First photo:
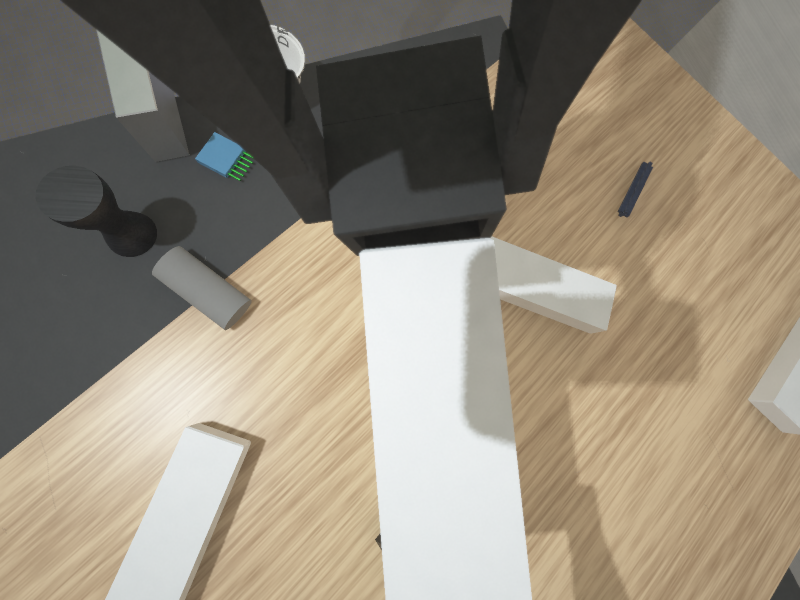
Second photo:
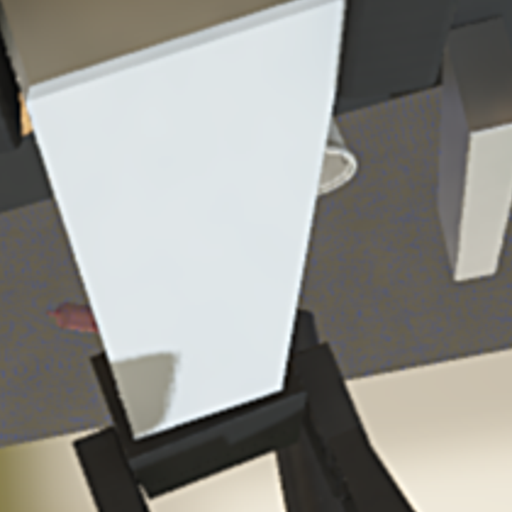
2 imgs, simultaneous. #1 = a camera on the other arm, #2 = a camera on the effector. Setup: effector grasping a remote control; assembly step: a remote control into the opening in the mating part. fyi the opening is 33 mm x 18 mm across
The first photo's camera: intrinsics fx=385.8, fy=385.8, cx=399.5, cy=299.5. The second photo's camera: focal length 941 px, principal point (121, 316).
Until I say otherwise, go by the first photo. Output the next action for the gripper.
Turn the remote control 2 degrees counterclockwise, as seen from its back end. Move the remote control 1 mm left and 2 mm farther from the camera. Then push it straight in.
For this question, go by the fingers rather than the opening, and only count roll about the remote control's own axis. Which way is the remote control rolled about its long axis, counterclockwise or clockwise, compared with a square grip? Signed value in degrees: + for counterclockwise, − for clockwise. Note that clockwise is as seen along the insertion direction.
13
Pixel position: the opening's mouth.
(421, 237)
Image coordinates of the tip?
(425, 250)
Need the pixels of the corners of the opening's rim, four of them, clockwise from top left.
(352, 237), (488, 218), (480, 236), (366, 252)
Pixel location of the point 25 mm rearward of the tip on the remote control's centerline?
(434, 348)
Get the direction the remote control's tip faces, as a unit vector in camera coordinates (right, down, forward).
[-0.08, -0.99, 0.09]
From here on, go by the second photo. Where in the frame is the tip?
(195, 379)
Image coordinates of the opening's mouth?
(195, 374)
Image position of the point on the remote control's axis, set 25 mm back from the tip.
(191, 336)
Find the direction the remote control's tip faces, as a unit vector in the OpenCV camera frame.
[0.10, 0.38, 0.92]
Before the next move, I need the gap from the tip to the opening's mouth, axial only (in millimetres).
4
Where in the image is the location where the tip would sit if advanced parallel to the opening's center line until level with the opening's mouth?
(196, 385)
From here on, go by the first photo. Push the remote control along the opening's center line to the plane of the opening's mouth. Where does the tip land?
(423, 234)
